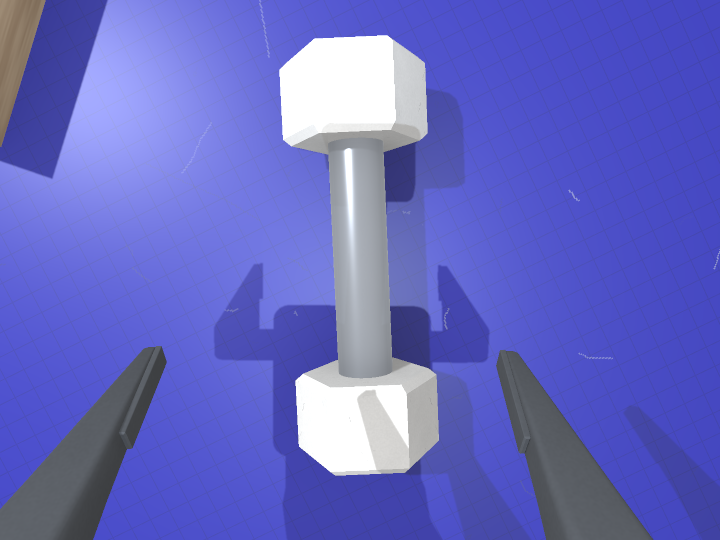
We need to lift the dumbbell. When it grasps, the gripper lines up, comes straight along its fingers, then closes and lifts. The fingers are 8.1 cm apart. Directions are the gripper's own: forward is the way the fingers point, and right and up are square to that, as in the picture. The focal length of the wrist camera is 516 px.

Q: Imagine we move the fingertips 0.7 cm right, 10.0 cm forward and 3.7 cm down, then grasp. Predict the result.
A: It's held firmly, and lifts cleanly.

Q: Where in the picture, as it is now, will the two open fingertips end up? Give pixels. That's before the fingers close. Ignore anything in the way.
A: (269, 241) and (453, 243)

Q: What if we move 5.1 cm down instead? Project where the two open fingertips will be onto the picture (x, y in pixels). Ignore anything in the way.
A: (202, 468) and (468, 471)

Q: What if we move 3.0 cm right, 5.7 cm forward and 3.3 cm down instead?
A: (313, 301) and (532, 304)

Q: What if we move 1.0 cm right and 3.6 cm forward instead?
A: (234, 265) and (507, 268)

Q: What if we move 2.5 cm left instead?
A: (61, 352) and (393, 356)

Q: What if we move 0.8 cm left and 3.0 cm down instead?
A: (159, 427) and (449, 431)

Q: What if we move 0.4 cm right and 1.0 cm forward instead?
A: (191, 324) and (503, 327)

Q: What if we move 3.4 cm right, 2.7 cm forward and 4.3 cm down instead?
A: (320, 383) and (561, 385)
